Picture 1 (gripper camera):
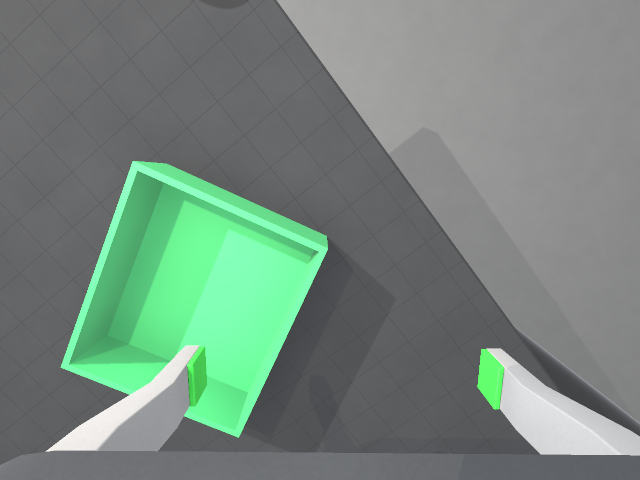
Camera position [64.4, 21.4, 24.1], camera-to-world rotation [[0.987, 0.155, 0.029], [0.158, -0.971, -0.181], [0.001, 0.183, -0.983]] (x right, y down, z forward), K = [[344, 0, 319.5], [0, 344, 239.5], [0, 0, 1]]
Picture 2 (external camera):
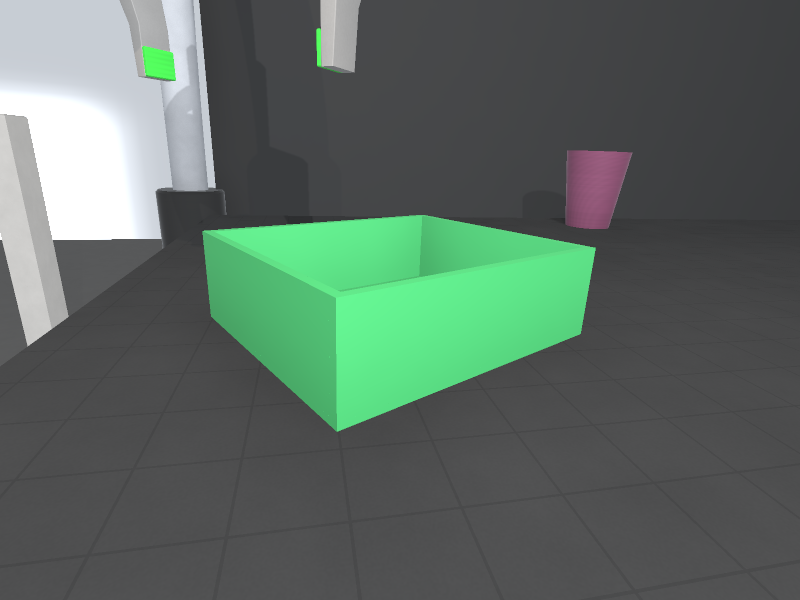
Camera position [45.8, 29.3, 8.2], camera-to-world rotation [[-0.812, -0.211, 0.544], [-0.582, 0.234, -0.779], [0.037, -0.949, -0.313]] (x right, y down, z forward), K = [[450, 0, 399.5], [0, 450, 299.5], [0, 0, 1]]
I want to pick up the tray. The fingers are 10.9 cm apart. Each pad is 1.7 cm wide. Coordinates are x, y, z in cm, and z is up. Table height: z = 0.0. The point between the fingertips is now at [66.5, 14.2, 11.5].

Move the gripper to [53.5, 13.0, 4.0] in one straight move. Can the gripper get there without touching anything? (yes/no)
yes

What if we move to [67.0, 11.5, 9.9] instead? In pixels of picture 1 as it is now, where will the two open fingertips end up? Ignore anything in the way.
[222, 401] and [460, 403]

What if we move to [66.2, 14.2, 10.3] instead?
[208, 349] and [460, 351]

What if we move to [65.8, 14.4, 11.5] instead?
[188, 358] and [461, 360]

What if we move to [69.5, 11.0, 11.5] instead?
[268, 443] and [528, 445]

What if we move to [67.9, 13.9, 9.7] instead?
[249, 353] and [490, 355]

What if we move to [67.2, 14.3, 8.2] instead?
[242, 328] and [462, 330]
